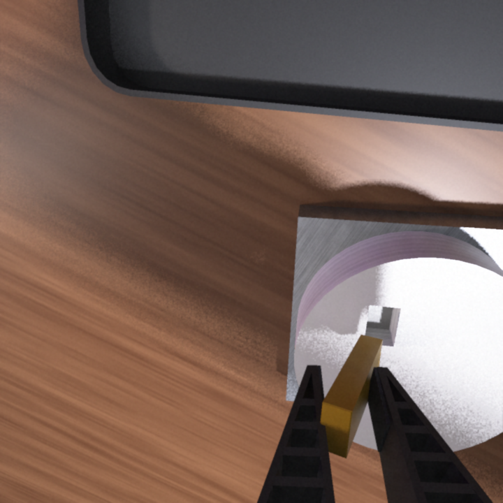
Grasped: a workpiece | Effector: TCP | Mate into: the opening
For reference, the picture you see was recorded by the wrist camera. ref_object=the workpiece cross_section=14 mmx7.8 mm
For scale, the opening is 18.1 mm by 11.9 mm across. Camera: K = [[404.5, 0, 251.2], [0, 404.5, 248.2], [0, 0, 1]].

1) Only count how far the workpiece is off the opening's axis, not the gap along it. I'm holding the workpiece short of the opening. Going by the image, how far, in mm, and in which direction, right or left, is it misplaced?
6.6 mm, left
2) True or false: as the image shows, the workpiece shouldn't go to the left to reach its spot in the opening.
True
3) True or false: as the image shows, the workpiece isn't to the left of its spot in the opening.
False
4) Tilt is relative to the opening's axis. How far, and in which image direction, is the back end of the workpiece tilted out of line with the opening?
14° to the left
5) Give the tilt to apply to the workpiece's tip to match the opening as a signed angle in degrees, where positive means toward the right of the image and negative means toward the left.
-14°
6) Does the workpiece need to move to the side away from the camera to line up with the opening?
No
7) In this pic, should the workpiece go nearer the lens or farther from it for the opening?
Nearer
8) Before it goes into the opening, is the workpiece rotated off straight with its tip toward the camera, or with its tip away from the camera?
It's rotated with its tip away from the camera.
